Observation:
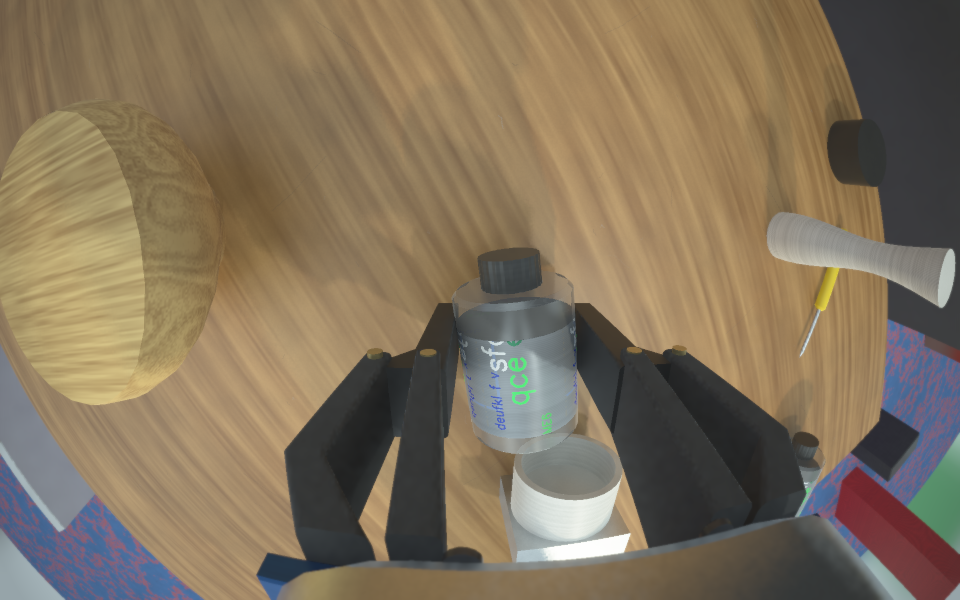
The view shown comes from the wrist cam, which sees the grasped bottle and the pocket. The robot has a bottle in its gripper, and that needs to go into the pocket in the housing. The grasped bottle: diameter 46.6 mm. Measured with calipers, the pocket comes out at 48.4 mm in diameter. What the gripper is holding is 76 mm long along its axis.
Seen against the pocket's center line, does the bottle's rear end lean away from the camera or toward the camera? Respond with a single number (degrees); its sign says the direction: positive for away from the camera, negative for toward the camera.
-4

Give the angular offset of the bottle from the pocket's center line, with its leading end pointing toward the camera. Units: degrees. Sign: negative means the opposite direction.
-4

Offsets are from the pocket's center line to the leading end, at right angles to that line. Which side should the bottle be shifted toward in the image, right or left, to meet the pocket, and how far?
Right, 22.8 mm

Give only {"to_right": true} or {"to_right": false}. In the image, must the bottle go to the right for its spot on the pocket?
{"to_right": true}

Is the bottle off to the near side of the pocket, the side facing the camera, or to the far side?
near

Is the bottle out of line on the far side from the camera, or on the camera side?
On the camera side, 13.5 mm.

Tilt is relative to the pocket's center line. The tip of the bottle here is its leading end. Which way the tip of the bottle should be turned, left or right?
It should be turned to the left.

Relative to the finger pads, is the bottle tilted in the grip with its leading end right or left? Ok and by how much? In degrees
7° right
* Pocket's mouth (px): (568,463)
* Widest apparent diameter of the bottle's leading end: 96 px
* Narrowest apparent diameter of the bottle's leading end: 56 px
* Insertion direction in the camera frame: [-0.02, 0.96, 0.26]
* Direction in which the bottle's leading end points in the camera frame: [0.13, 0.94, 0.30]
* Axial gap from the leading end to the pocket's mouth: 30.7 mm
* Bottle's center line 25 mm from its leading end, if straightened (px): (529,372)
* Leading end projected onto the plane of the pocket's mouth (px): (520,475)
